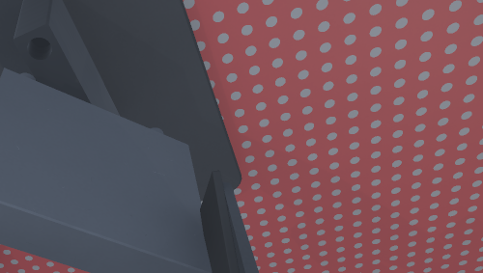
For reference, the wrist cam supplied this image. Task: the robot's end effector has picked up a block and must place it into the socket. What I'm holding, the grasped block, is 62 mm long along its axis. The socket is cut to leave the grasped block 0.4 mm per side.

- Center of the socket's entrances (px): (73, 107)
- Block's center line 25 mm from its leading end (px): (91, 156)
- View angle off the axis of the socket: 33 degrees
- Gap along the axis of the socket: 2.6 mm
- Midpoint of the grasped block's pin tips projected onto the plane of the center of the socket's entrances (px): (92, 104)
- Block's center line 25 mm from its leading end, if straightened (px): (92, 158)
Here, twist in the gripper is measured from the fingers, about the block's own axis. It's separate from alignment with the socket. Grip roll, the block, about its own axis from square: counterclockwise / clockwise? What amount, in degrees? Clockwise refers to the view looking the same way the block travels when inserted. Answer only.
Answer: 25 degrees clockwise
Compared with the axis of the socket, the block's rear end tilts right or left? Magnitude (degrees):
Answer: 1 degree left
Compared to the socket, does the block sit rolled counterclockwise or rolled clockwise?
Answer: Counterclockwise
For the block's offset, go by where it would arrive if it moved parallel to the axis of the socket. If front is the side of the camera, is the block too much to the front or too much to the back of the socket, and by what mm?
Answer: Too much to the front, 1.5 mm.
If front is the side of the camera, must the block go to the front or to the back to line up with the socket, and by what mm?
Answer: To the back, 1.5 mm.
